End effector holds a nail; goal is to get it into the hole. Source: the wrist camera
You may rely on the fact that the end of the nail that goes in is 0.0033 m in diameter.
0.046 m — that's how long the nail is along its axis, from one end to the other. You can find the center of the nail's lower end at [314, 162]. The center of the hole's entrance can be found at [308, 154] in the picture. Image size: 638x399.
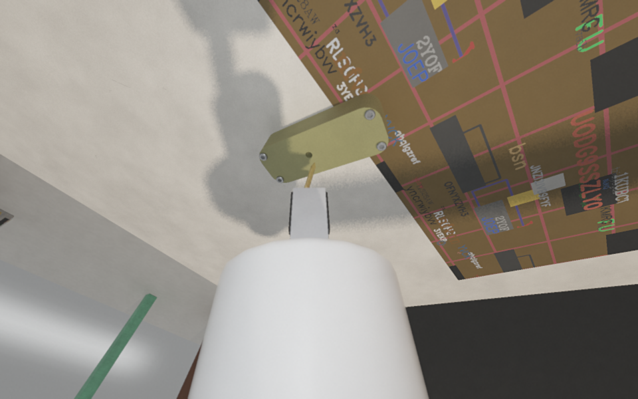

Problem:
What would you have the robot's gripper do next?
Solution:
Swing the nail's back end 3° toward the viewer, pivoting on its tip. Move the nail 5.4 mm to the left and 1.7 mm away from the viewer. Then slide it straight in.
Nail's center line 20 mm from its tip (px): [308, 182]
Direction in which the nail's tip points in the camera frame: [0.19, -0.73, 0.66]
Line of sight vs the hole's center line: 35°
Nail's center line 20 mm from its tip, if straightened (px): [309, 181]
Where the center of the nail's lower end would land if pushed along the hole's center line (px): [316, 155]
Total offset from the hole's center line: 5.7 mm
